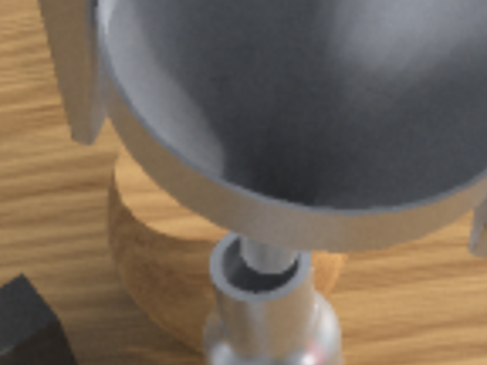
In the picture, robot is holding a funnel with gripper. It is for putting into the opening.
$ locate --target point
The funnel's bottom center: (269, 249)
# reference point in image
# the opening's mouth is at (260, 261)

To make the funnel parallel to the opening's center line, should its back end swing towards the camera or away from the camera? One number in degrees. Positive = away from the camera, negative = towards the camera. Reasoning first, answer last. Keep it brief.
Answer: Bottom at (269, 249)
50 mm back along its center line: (308, 96)
If it were straight, that would be at (242, 41)
The difference has a component of 51.7 px towards the camera
At about 4.42 px/mm, that's 51.7 / 4.42 = 11.7 mm
Its back end leans asin(11.7 / 50) = 14° that way, so its bottom points away from the camera
Final answer: 14
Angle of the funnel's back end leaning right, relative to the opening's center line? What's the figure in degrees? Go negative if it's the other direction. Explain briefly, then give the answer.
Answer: Bottom at (269, 249)
50 mm back along its center line: (308, 96)
If it were straight, that would be at (242, 41)
The difference has a component of 56.9 px right
At about 6.74 px/mm, that's 56.9 / 6.74 = 8.4 mm
Its back end leans asin(8.4 / 50) = 10° that way, so its bottom points left
Final answer: 10
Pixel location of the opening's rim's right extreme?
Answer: (299, 255)
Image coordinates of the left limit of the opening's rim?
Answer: (220, 266)
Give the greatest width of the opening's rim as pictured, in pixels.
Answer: 80 px
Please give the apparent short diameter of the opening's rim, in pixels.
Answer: 62 px
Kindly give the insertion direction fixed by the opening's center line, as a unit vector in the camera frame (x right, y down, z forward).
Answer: [0.01, 0.55, 0.84]
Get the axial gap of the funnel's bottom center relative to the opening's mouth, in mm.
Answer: 4.5 mm
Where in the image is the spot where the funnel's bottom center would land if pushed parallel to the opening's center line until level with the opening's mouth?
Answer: (271, 264)
